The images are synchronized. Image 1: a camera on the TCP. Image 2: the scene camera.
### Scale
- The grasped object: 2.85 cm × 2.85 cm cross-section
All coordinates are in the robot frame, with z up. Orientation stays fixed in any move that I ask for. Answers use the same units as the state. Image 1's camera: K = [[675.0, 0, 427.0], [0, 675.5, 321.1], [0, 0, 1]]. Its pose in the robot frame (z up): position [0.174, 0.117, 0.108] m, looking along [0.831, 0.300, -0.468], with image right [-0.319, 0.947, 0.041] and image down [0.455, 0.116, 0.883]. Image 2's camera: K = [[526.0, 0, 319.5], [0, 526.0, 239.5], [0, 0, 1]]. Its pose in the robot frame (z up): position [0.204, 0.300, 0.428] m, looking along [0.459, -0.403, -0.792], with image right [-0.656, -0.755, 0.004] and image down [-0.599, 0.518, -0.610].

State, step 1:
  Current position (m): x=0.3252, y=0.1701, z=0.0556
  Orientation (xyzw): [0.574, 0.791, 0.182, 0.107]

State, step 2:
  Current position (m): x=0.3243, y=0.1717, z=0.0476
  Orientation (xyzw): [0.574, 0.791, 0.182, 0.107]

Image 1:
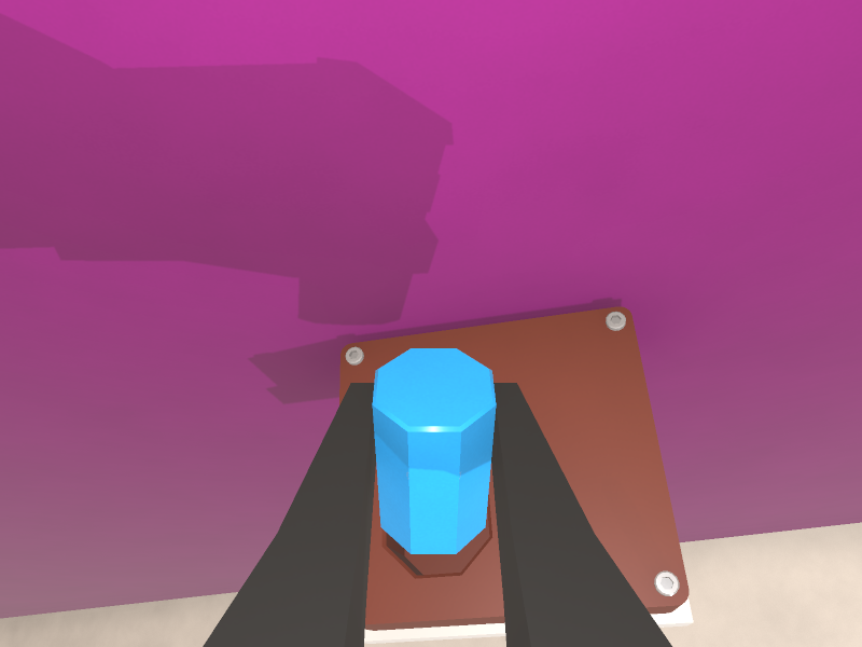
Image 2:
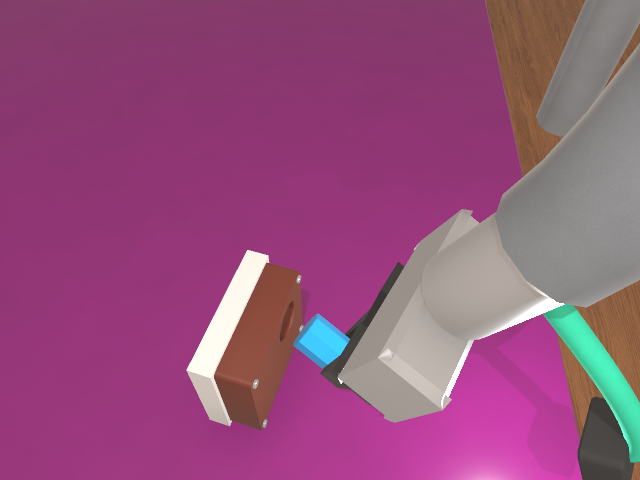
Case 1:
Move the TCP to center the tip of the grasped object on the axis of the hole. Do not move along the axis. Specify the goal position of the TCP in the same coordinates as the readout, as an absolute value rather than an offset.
x=0.3256, y=0.1696, z=0.0464
